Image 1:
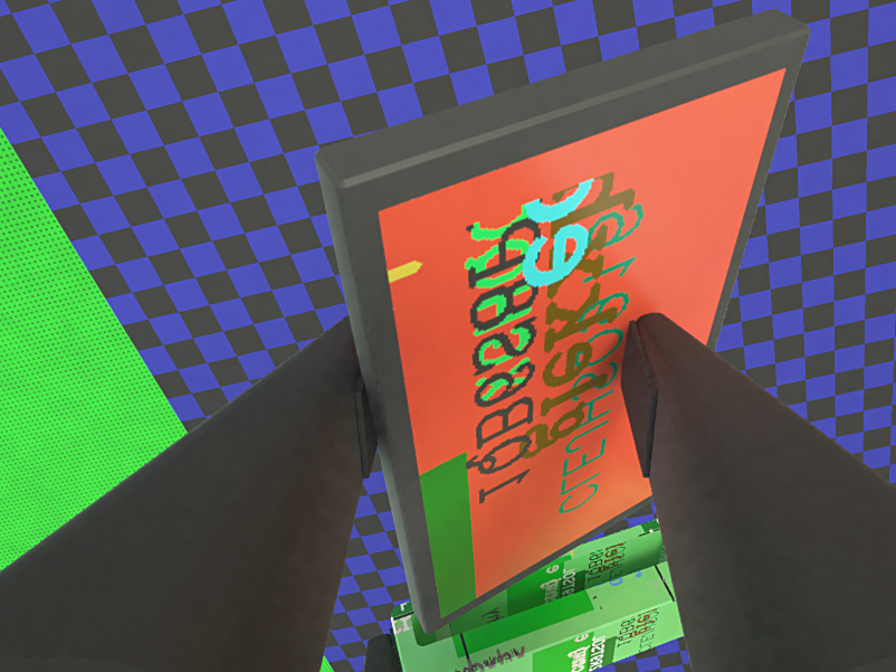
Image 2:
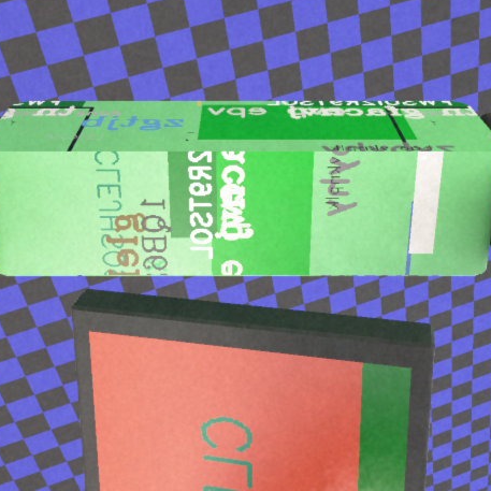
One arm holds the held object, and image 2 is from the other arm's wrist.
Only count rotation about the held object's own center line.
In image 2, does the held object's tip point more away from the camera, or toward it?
toward

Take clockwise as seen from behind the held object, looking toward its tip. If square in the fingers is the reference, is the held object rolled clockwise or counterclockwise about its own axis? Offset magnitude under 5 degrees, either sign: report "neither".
counterclockwise
